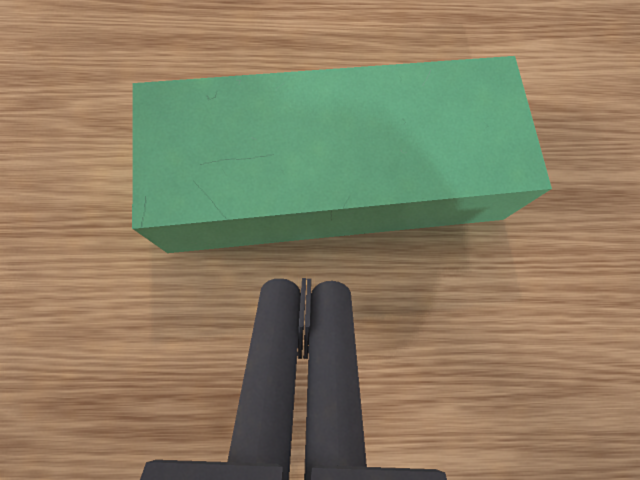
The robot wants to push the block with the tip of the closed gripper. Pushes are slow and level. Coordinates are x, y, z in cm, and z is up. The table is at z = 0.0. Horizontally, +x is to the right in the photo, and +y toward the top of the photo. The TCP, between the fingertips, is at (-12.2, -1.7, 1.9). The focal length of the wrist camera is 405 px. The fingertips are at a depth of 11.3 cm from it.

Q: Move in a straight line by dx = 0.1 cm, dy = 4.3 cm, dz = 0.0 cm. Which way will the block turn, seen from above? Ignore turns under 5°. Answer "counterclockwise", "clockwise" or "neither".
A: clockwise
